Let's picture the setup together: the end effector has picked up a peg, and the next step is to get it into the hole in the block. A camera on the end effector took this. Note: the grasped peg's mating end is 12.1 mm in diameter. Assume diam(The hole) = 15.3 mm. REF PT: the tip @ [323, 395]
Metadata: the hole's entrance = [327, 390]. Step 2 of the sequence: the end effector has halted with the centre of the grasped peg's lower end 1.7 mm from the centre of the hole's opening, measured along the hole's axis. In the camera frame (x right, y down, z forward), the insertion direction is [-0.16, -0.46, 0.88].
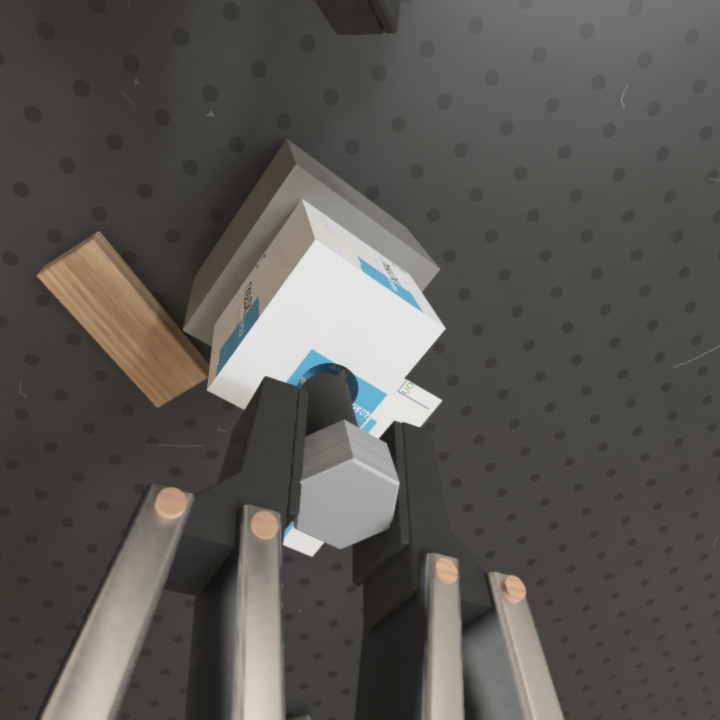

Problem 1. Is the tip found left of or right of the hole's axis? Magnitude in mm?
1 mm left

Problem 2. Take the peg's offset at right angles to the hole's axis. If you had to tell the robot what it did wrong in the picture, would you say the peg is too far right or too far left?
I'd say it's too far left.
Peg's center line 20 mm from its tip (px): [333, 442]
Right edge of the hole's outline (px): [358, 383]
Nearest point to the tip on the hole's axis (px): [328, 394]
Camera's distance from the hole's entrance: 15.5 cm
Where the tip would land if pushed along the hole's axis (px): [323, 391]

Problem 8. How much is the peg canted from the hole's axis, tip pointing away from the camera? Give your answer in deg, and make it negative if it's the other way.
-0.1
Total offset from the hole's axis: 1 mm
